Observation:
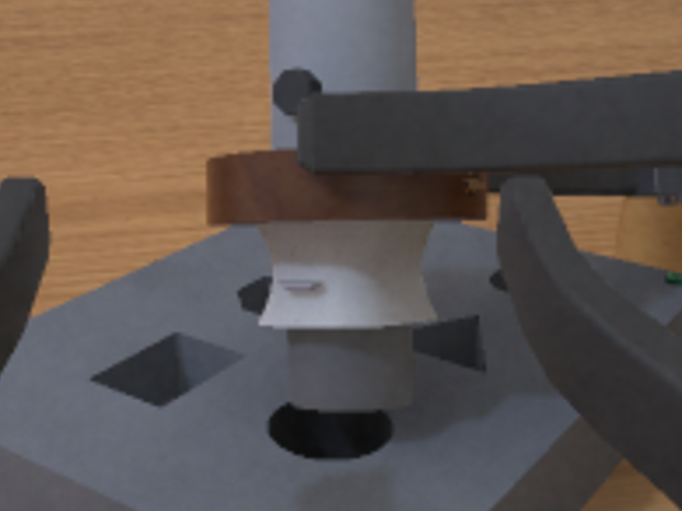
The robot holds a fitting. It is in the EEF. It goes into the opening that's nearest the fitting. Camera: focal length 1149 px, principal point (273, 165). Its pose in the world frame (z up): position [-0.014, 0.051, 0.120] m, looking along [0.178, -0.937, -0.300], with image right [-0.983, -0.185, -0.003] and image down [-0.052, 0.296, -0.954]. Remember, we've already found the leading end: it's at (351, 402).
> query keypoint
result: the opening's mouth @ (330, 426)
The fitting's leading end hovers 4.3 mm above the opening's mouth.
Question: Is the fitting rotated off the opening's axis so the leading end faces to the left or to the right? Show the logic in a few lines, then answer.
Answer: Leading end at (351, 402)
50 mm back along its center line: (343, 102)
If it were straight, that would be at (357, 109)
The difference has a component of 13.0 px to the left
At about 6.26 px/mm, that's 13.0 / 6.26 = 2.1 mm
Its tail end leans asin(2.1 / 50) = 2° that way, so its leading end points to the right
Final answer: right

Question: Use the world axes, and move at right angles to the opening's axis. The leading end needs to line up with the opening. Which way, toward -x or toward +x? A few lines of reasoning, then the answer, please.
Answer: Move to the right ≈ -3.5 mm, along [-0.99, -0.12, 0.00]
Move further from the camera ≈ -0.3 mm, along [0.12, -0.99, 0.00]
x: -3.5 × -0.99 + -0.3 × 0.12 = 3.4 mm
Final answer: +x

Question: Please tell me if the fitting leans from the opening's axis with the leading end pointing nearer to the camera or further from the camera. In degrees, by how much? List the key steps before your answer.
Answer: If it were straight, the fitting would be seen about 61° from end-on
It's seen about 82° from end-on
Its tail end leans 82 - 61 = 21° further from the camera, so its leading end points nearer to the camera
Final answer: 21 deg nearer

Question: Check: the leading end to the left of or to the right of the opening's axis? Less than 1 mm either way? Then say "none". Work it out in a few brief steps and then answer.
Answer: Leading end at (351, 402), opening at (330, 426)
Gap along the axis ≈ 4.3 mm
Pushed straight in, it lands at (351, 426)
Its miss has a component of 21.0 px to the right
Scale that way ≈ 6.03 px/mm
Offset = 21.0 / 6.03 = 3.5 mm
Final answer: right

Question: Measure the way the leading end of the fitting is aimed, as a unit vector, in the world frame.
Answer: [-0.09, 0.36, -0.93]

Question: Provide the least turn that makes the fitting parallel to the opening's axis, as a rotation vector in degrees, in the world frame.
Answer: [-21, -5, 0]

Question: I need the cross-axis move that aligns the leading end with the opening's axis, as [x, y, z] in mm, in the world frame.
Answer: [3.4, 0.7, 0.0]
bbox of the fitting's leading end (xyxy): [292, 395, 410, 411]
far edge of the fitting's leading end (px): (352, 395)
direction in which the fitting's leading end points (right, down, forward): [0.02, 1.00, -0.07]
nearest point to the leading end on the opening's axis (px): (330, 403)
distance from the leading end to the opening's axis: 3.5 mm
